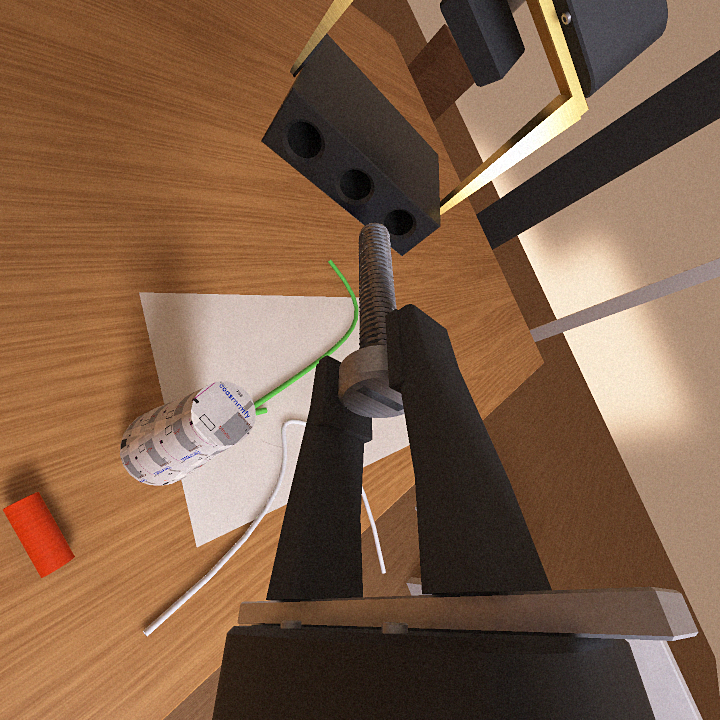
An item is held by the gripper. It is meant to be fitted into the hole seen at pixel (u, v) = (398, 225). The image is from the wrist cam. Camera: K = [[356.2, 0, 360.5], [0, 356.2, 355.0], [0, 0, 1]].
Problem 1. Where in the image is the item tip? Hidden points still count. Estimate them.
(374, 235)
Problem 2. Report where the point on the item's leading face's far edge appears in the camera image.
(373, 247)
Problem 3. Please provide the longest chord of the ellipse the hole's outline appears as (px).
29 px
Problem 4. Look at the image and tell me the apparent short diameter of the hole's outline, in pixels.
25 px
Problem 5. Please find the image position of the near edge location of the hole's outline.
(400, 212)
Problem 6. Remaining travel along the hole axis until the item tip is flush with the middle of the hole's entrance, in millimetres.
25.3 mm
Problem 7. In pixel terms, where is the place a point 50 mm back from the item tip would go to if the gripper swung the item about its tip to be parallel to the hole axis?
(363, 308)
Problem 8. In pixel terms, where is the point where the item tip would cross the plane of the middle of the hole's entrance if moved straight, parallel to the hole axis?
(378, 207)
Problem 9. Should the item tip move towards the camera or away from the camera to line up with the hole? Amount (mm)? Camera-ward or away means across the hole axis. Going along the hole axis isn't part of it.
Away, 10.1 mm
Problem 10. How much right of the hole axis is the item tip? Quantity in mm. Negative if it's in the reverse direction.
-12.4
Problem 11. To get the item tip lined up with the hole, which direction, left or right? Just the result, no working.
Right
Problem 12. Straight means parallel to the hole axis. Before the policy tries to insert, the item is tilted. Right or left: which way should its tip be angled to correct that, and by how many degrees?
Right, 6 degrees
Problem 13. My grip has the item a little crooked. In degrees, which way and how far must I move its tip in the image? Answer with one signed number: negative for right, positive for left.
-6°
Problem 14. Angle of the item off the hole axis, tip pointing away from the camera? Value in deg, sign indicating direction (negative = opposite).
3
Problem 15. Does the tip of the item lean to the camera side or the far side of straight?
It leans to the far side, by 3°.
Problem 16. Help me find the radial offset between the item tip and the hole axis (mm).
16.0 mm
